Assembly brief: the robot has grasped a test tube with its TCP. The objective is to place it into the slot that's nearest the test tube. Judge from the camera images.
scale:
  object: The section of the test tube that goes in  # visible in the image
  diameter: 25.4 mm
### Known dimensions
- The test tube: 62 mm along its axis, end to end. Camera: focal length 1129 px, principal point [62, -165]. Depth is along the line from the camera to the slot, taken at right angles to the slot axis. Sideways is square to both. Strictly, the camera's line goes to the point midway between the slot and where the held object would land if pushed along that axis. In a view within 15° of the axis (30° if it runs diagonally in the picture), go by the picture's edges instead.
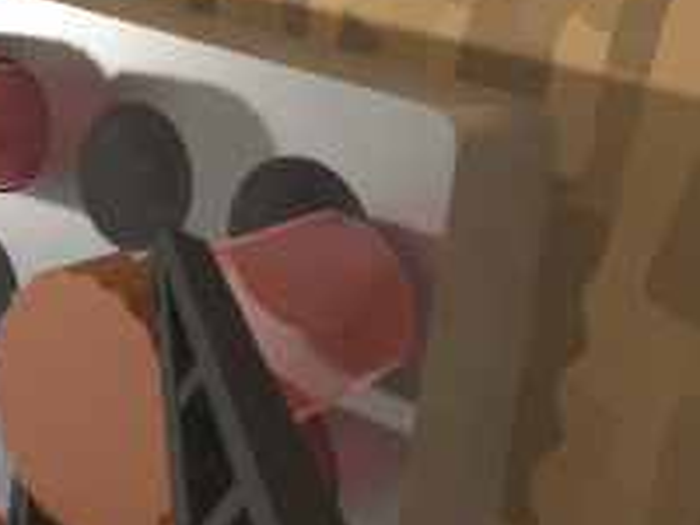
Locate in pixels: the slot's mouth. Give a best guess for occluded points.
[298, 241]

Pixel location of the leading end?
[345, 293]

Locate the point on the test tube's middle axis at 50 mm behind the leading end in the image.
[140, 380]

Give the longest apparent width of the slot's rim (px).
179 px

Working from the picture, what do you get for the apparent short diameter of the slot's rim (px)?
142 px

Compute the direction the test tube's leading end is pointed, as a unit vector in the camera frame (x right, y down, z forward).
[0.70, 0.07, 0.71]

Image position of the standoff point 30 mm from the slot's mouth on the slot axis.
[193, 266]

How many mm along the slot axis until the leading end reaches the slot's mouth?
1 mm

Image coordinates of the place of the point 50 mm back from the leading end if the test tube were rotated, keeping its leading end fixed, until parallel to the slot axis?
[156, 354]

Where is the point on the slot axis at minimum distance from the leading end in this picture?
[294, 242]

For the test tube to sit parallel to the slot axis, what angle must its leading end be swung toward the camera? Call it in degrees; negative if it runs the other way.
-4

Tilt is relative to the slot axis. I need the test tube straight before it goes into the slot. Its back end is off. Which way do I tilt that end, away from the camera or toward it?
Toward the camera.

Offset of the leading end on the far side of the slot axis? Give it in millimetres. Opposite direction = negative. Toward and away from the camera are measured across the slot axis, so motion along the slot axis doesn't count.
-6
